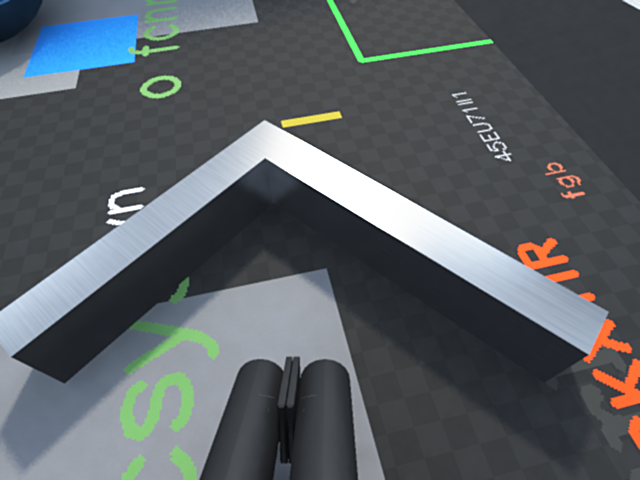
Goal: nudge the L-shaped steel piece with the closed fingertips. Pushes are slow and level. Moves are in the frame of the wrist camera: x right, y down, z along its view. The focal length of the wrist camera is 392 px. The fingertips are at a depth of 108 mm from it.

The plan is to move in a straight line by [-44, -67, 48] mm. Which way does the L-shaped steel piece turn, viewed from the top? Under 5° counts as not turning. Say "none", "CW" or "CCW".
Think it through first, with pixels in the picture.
The push goes from [294, 382] to [191, 169].
In the picture, it goes mostly up.
The center of mass is at [291, 241].
The push's line passes left of the center of mass.
Pushing up, left of the center of mass, turns it clockwise.
Answer: CW
